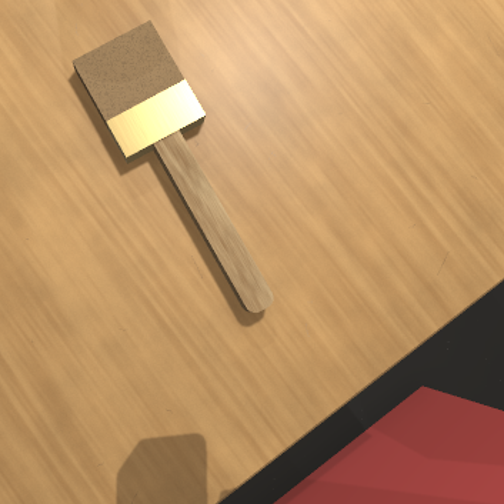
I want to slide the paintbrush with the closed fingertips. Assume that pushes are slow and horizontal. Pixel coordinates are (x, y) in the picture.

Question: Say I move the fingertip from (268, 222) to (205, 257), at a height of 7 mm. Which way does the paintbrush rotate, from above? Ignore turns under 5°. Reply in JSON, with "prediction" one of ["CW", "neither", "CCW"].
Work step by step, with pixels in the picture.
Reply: In the picture, it goes mostly left.
The center of mass is at (166, 141).
The push's line passes below the center of mass.
Pushing left, below the center of mass, turns it clockwise.
Answer: {"prediction": "CW"}
